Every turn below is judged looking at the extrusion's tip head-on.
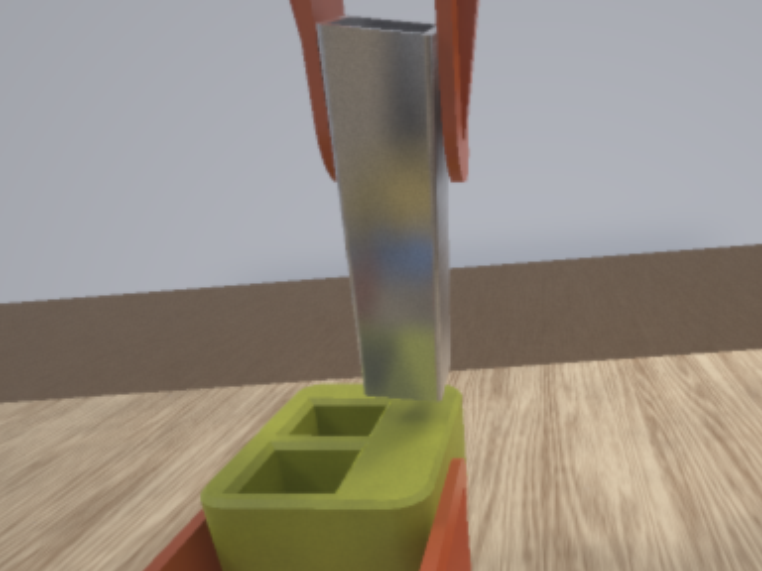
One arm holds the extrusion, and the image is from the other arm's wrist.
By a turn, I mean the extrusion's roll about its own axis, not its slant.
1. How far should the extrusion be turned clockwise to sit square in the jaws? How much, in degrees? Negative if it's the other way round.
0.5
